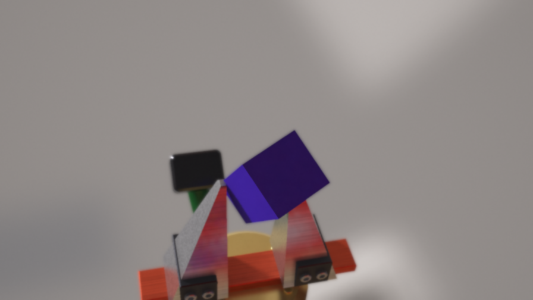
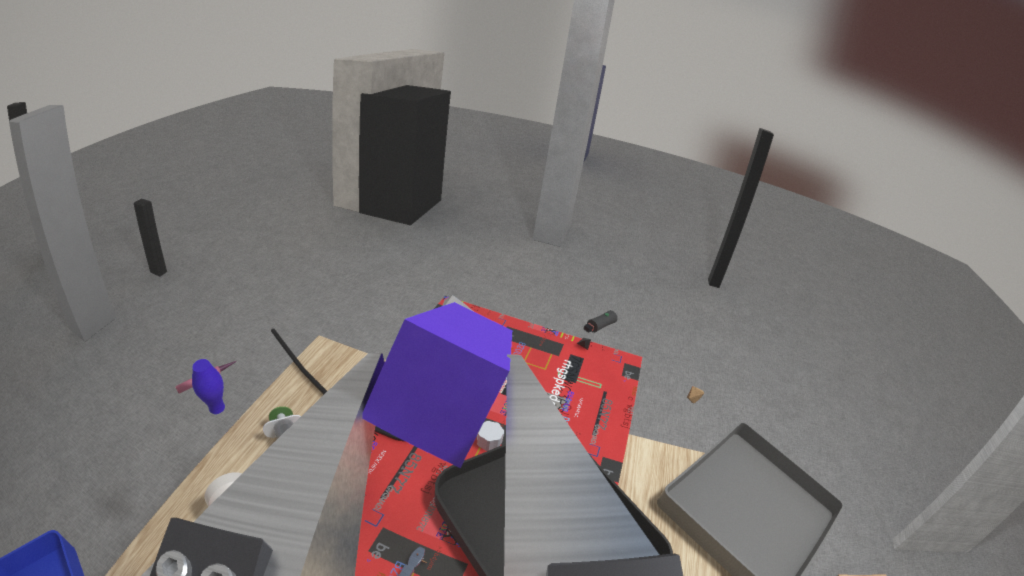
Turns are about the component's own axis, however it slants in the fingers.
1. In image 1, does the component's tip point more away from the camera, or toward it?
Toward
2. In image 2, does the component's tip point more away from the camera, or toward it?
Away
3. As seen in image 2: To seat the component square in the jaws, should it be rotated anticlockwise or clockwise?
Anticlockwise
